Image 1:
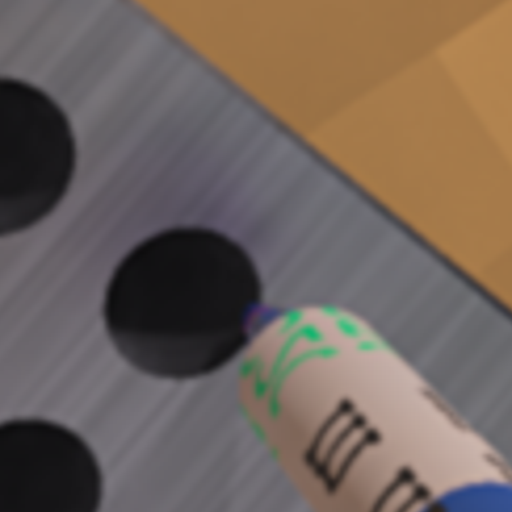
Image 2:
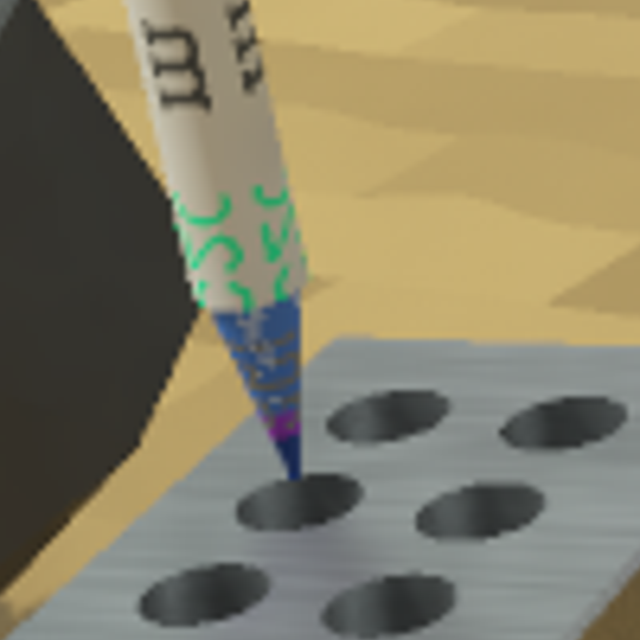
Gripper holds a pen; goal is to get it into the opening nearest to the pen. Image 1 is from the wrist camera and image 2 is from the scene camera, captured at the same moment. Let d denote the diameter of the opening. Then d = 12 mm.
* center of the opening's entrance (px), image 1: [184, 303]
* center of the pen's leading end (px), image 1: [253, 310]
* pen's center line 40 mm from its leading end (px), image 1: [390, 468]
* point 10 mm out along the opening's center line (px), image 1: [216, 340]
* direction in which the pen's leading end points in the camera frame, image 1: [-0.38, -0.18, 0.91]
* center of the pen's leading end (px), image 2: [295, 477]
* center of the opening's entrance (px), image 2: [299, 502]
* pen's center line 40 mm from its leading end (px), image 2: [205, 79]
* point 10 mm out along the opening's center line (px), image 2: [279, 403]
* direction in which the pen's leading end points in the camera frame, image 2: [0.15, 0.87, 0.47]
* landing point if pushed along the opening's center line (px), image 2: [295, 479]
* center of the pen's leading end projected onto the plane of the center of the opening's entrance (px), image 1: [252, 309]

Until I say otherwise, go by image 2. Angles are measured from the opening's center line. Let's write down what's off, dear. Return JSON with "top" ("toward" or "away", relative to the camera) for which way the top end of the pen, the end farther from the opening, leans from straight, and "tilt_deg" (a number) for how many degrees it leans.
{"top": "toward", "tilt_deg": 3}

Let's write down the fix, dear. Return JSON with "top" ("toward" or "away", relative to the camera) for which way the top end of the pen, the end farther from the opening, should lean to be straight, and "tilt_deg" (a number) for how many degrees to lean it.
{"top": "away", "tilt_deg": 3}

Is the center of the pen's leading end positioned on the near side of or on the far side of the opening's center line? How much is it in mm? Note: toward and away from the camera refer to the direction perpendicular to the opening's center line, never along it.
far side, 5.3 mm
